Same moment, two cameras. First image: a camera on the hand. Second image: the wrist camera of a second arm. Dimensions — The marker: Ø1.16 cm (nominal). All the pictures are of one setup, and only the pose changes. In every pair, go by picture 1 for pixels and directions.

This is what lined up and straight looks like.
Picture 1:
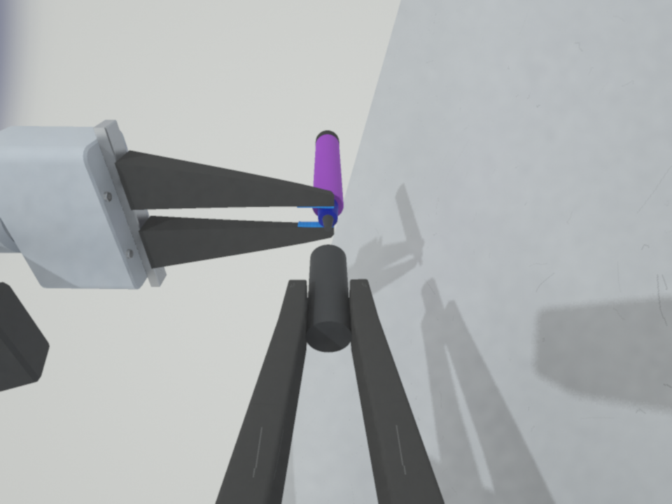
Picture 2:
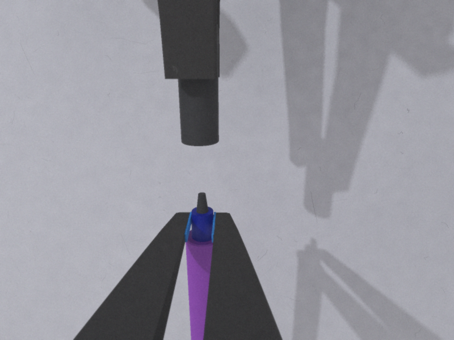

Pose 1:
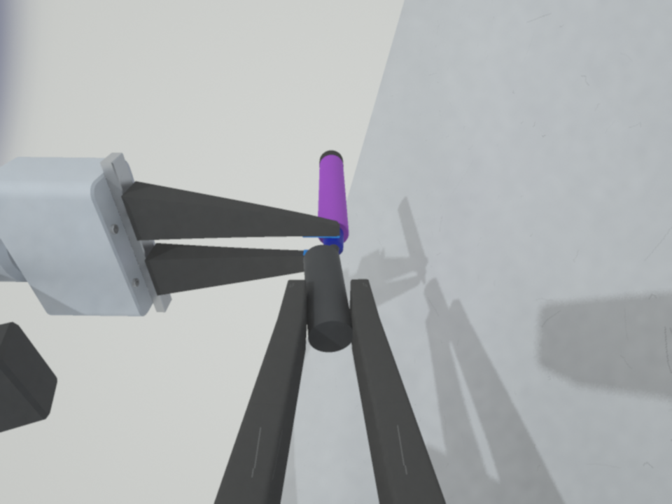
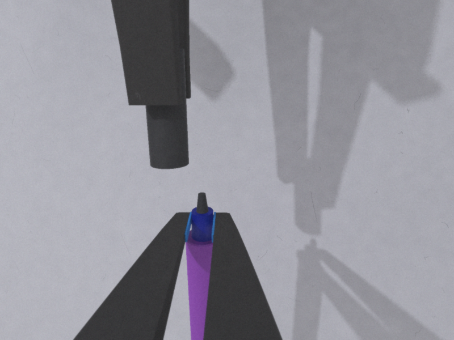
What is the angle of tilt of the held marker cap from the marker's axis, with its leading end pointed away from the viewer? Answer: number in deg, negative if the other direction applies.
1

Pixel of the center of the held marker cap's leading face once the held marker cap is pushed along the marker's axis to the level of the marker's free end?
[322, 238]

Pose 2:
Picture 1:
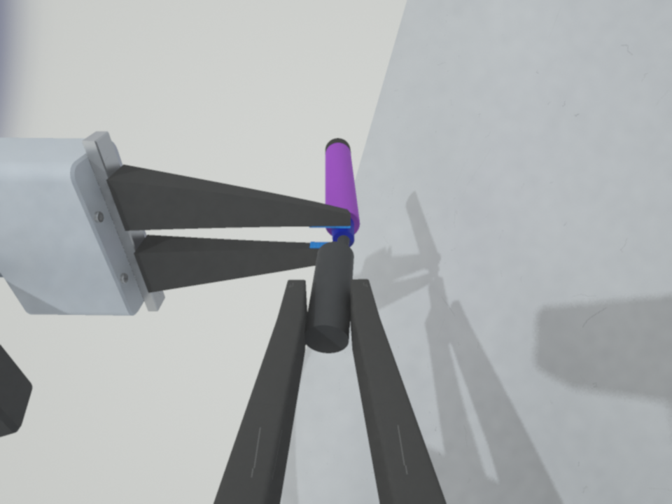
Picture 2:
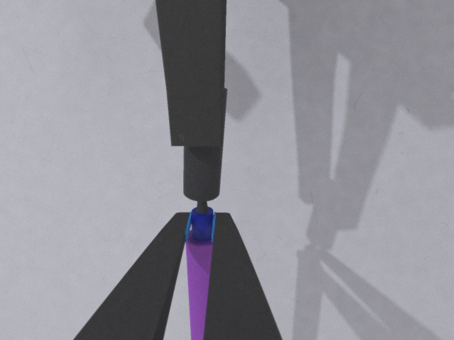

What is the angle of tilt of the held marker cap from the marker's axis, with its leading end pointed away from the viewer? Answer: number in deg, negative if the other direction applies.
-4

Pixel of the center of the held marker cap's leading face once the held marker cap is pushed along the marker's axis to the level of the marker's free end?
[335, 252]

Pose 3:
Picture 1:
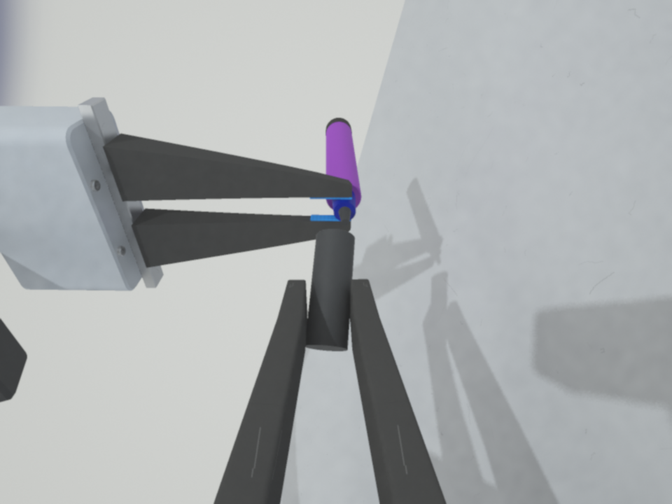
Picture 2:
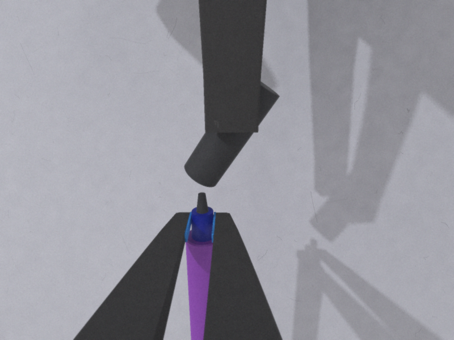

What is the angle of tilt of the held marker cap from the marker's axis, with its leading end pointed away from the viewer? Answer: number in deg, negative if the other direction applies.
-33

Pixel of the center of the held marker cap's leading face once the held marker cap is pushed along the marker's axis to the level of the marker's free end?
[335, 222]

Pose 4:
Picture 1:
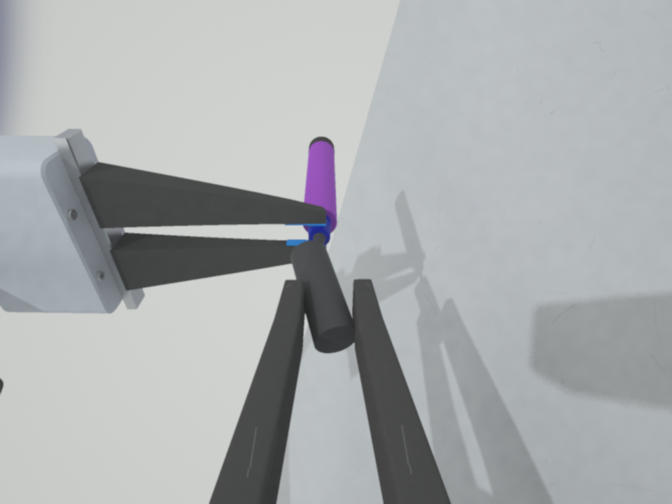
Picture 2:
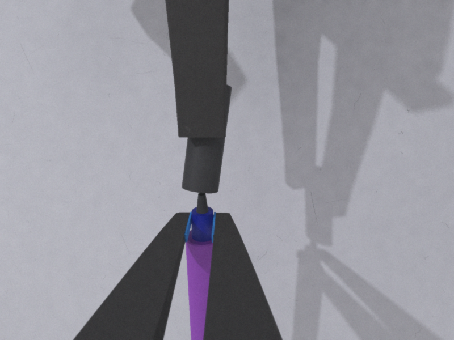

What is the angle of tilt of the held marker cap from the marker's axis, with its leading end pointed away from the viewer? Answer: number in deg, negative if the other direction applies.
-7

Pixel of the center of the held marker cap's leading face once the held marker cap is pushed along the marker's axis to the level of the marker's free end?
[309, 248]
